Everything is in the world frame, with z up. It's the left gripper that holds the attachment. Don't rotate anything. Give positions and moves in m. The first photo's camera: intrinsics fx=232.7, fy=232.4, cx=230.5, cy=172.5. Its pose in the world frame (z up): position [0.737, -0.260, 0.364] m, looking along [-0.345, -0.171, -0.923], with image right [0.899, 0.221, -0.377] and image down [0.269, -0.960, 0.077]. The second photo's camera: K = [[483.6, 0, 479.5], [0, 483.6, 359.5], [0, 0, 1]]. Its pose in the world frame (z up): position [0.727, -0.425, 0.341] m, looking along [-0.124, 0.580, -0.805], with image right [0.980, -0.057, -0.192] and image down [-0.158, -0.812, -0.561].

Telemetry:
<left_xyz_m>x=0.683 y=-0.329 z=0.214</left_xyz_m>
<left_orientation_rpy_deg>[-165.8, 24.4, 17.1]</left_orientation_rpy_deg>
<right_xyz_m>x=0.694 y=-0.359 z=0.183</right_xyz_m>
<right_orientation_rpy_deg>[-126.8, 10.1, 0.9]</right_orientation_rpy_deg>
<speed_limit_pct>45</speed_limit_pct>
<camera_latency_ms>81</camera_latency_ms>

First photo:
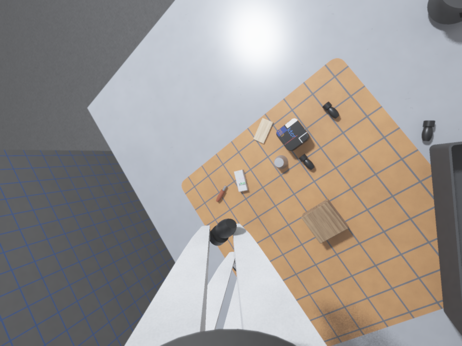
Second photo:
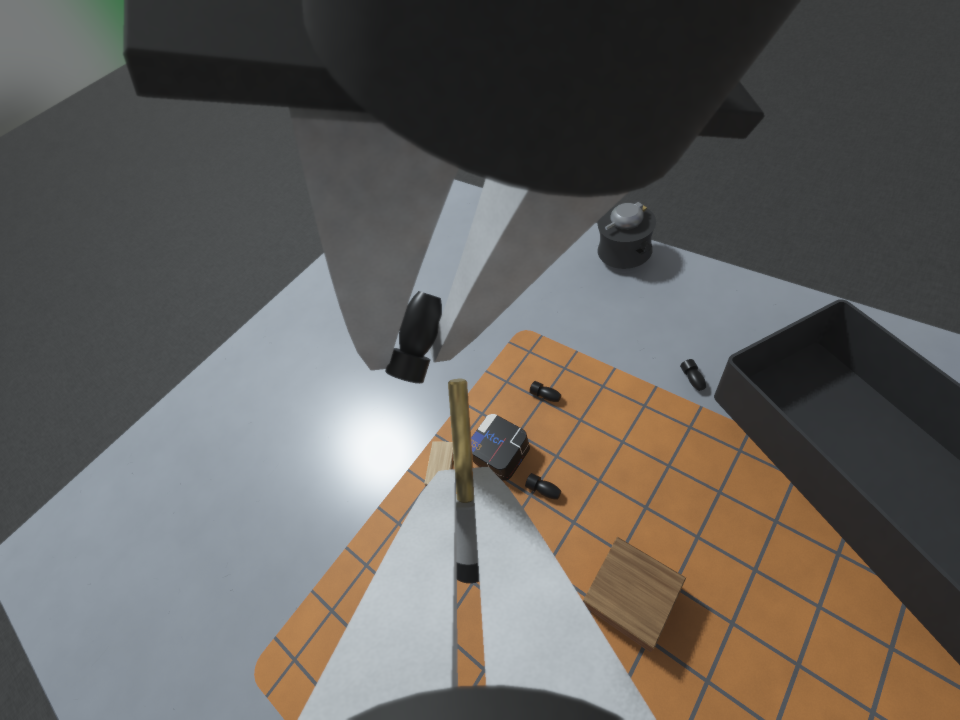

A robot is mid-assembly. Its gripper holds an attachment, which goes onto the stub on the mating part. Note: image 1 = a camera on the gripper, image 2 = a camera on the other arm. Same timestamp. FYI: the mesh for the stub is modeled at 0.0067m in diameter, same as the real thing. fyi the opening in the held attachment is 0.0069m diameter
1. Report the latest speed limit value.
45%
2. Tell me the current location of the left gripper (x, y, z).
x=0.683 y=-0.329 z=0.214
